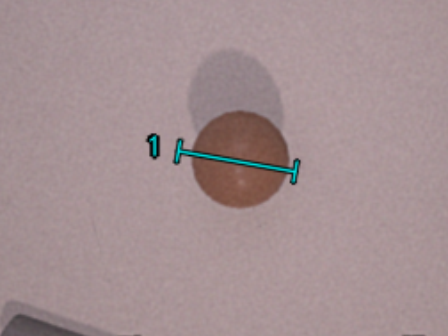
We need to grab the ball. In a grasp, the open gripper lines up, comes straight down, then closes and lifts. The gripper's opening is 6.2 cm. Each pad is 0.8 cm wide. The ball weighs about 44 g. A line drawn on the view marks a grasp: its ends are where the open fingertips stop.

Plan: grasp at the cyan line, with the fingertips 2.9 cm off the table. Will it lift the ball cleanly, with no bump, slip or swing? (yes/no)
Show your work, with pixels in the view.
Open fingertips: [178, 151] and [295, 171]
Way in: clear.
The fingers overlap it by 2.3 cm from their tips.
Width at the pads: 5.0 cm
Once gripped, the pads press on it about 10° from head-on.
Weight: about 44 g
Center of mass: [240, 159], 0.0 cm horizontally from the middle of where it's gripped
The pads can hold that.
Answer: yes
